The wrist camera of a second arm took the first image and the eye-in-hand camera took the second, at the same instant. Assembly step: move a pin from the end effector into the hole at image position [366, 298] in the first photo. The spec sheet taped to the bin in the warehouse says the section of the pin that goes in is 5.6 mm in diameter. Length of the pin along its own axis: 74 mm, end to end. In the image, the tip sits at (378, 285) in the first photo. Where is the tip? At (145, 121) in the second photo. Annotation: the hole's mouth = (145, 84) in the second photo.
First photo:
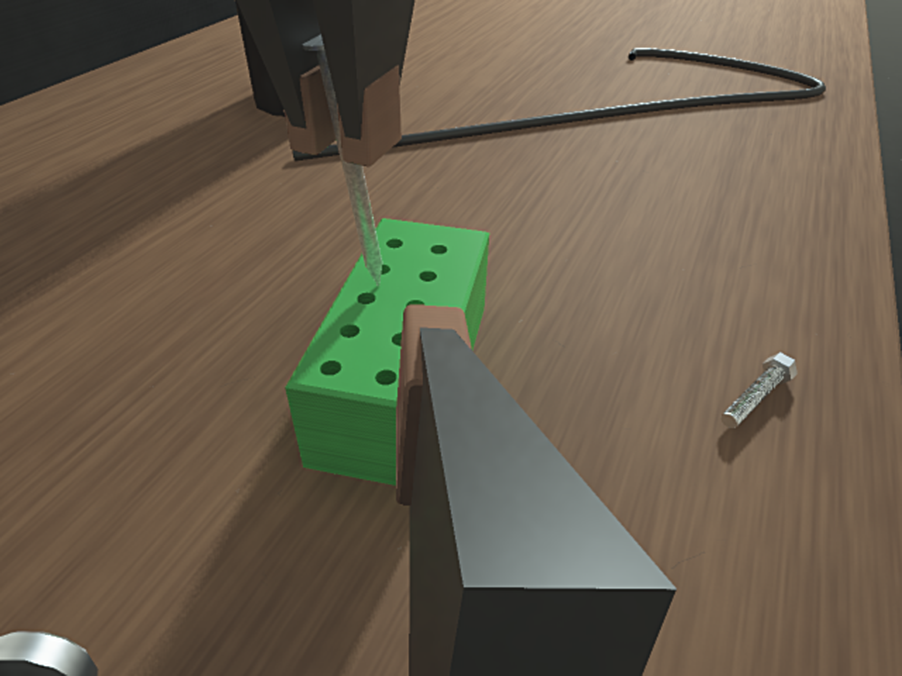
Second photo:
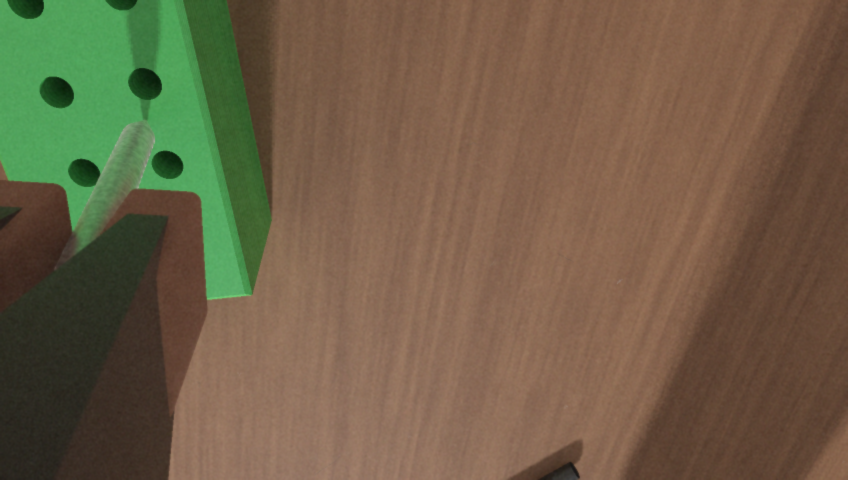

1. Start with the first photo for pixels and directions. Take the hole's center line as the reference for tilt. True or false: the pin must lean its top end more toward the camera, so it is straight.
True

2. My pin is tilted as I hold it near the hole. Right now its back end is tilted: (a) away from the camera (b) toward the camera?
a

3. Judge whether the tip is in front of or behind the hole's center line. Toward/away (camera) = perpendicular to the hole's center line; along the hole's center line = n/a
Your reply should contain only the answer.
Behind

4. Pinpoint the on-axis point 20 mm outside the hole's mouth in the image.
(361, 244)

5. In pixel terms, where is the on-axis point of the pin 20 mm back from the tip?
(366, 231)

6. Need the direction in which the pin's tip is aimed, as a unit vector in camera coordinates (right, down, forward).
[0.11, 0.77, 0.63]

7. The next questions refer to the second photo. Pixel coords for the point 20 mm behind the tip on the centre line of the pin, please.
(127, 162)

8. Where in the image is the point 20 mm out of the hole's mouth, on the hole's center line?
(109, 120)

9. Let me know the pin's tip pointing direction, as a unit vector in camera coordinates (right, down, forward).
[-0.20, -0.48, 0.85]

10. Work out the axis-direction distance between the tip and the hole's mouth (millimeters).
0.2

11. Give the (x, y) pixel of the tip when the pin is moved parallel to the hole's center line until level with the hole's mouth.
(145, 121)

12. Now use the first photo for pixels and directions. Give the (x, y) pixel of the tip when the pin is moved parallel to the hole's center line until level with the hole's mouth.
(378, 286)

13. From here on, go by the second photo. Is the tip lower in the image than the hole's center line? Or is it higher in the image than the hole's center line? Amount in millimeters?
7.1 mm lower
